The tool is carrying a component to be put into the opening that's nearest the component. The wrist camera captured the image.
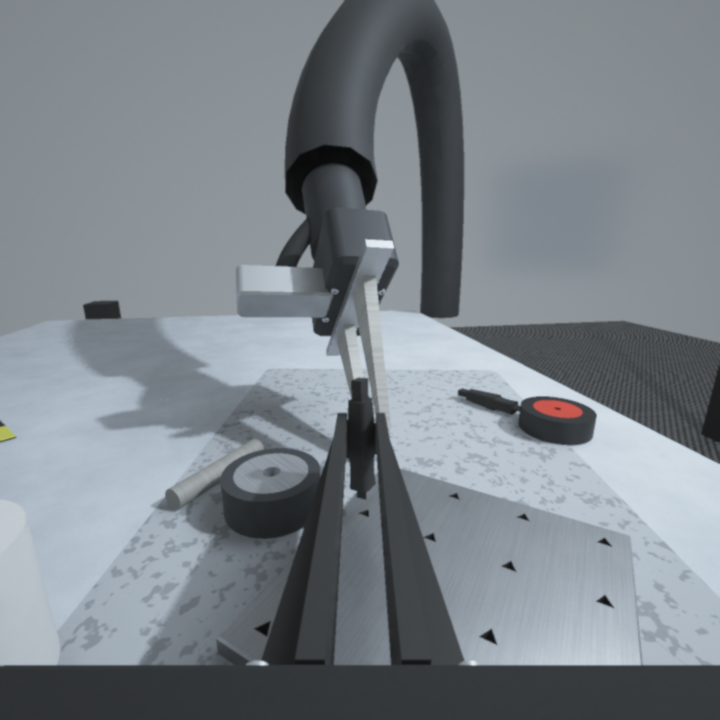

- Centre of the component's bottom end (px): (363, 497)
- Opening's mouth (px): (365, 513)
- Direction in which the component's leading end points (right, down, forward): [0.03, 0.98, 0.17]
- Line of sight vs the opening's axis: 53 degrees
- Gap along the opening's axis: 10.3 mm
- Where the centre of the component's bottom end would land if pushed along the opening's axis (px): (363, 515)
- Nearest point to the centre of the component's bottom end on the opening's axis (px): (365, 494)
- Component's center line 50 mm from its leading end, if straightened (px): (363, 399)
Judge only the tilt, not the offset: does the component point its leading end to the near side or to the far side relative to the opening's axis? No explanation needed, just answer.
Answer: Near side
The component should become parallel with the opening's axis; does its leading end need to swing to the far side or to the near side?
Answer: Far side
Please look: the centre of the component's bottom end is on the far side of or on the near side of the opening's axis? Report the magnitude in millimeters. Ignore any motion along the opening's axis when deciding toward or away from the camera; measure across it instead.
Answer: Near side, 2.0 mm
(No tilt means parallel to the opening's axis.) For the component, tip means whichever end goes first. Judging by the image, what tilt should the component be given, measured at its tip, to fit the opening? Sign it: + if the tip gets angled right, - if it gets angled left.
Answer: -2°
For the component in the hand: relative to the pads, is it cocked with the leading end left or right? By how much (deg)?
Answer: Right, 2 degrees
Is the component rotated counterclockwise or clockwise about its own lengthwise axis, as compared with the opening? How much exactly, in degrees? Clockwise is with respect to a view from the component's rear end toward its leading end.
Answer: Can't tell exactly from this view: somewhere between 11 degrees clockwise and 23 degrees counterclockwise. A closer look or another angle would help.
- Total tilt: 7 degrees
